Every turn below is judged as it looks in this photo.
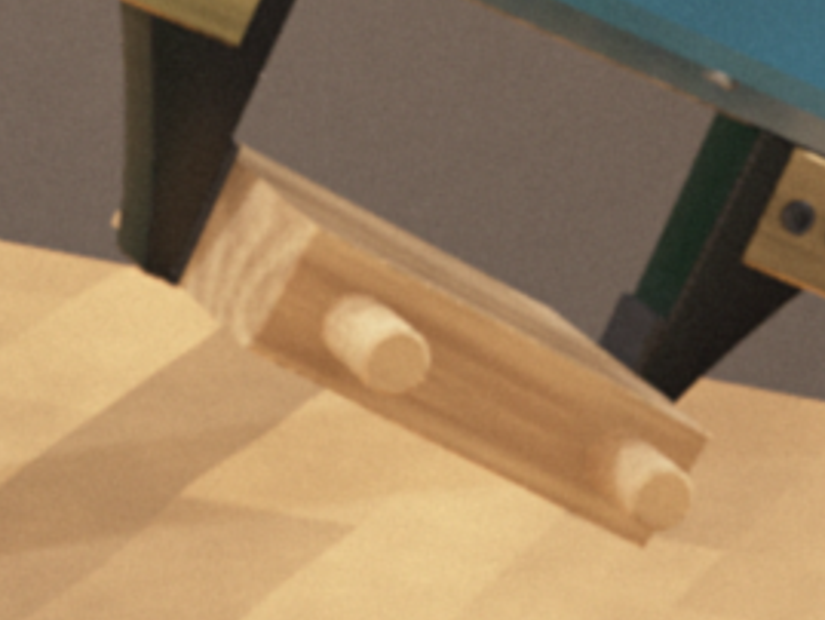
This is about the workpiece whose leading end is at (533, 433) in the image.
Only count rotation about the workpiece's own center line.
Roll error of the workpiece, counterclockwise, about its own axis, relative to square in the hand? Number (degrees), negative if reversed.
-5
